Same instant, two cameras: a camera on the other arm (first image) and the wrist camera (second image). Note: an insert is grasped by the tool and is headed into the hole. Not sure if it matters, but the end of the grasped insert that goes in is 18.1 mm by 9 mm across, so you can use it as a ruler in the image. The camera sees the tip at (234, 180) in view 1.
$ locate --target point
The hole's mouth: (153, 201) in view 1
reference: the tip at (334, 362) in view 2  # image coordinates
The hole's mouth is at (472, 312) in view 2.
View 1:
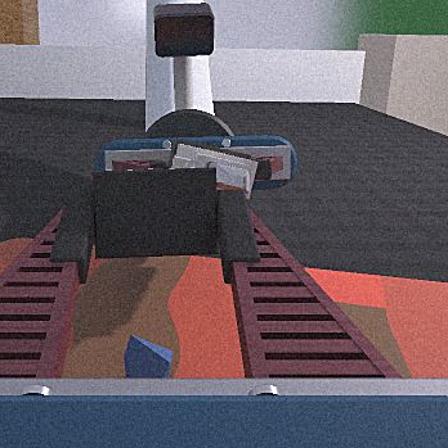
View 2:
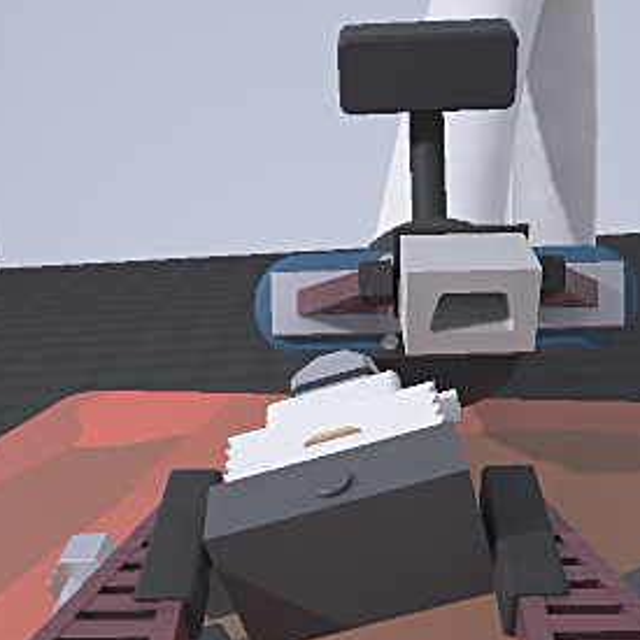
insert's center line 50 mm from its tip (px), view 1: (208, 168)
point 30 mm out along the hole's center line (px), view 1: (150, 190)
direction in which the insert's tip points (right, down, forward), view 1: [0.10, 0.08, -0.99]
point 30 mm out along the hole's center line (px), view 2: (493, 379)
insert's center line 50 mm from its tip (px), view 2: (351, 519)
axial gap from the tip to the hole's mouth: 26.8 mm
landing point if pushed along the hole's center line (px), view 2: (333, 304)
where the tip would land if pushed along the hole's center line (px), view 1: (251, 188)

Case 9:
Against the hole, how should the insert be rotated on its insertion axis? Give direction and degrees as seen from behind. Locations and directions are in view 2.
Clockwise 15°

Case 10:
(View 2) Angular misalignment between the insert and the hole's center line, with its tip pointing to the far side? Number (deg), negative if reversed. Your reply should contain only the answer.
1

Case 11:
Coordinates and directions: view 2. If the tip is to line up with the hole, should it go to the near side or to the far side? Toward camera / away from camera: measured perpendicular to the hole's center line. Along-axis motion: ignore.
far side

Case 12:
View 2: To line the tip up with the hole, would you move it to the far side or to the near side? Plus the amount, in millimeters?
far side, 7.7 mm

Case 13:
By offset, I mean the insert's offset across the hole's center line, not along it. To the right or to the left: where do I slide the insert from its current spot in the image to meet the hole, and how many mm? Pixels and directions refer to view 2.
To the right, 29.2 mm

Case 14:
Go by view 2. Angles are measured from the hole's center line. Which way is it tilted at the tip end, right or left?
left

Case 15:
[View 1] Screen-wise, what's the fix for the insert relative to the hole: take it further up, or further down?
Take it further down on the screen.
